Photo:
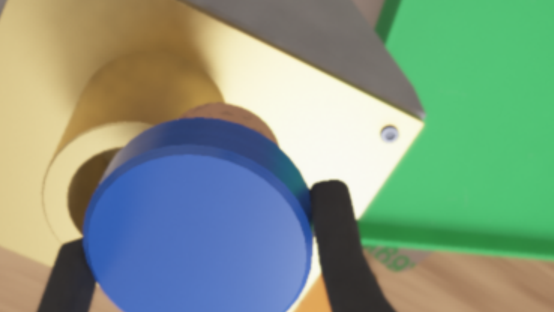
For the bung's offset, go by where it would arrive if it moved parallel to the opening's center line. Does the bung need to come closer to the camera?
No.
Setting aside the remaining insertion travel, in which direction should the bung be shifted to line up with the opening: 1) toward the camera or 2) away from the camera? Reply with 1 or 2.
2
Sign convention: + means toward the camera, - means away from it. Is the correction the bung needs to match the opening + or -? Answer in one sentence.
The correction is -.
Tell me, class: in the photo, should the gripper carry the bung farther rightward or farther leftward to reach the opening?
It should carry it farther leftward.
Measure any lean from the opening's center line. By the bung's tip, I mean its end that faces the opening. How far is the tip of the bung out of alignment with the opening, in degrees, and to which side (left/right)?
6 degrees, right
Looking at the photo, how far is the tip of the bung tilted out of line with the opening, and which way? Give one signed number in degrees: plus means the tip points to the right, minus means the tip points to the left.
6°
